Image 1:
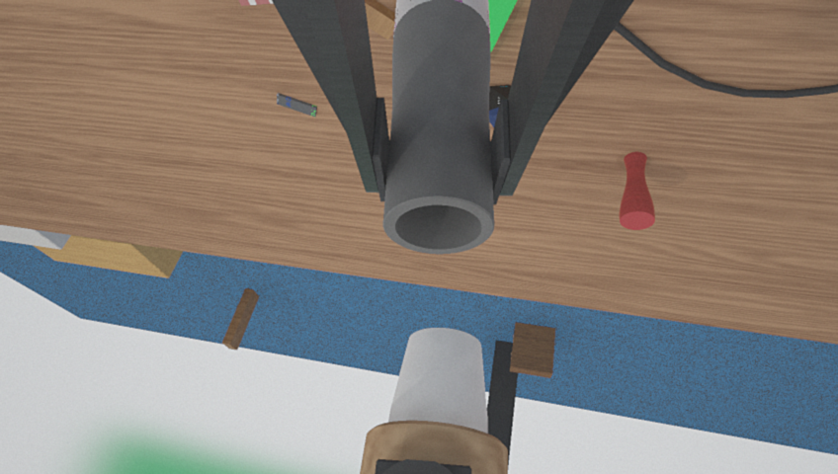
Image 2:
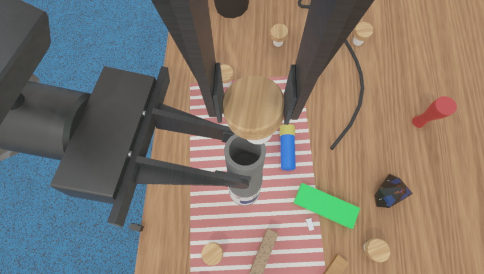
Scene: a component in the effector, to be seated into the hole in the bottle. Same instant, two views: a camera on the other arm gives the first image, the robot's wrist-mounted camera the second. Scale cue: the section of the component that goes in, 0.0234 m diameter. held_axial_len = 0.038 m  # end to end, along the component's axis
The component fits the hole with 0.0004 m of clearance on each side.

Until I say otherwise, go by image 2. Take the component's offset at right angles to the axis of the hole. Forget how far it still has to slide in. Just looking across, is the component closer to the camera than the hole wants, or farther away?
farther away
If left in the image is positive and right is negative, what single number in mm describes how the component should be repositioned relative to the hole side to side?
+8.2 mm
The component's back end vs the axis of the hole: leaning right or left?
left
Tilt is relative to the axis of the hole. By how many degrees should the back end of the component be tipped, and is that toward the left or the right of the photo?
7°, toward the right.
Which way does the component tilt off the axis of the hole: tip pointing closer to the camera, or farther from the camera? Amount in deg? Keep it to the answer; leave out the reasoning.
farther, 4 degrees
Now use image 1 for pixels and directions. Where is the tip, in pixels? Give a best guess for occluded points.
(444, 344)
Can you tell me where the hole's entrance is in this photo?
(438, 228)
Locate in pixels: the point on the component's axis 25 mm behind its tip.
(436, 444)
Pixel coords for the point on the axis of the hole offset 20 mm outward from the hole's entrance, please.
(437, 295)
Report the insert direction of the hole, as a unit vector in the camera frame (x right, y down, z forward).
[0.03, -0.87, 0.50]
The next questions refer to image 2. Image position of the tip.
(258, 130)
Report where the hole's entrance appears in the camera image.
(245, 150)
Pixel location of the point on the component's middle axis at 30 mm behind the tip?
(253, 108)
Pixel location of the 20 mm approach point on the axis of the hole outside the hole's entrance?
(245, 138)
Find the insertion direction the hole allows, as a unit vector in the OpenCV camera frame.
[0.01, 0.42, 0.91]
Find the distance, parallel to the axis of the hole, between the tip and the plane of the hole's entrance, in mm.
30.3 mm
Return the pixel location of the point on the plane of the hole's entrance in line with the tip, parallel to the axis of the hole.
(256, 148)
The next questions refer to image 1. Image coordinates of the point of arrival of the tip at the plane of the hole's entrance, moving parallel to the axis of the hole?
(445, 243)
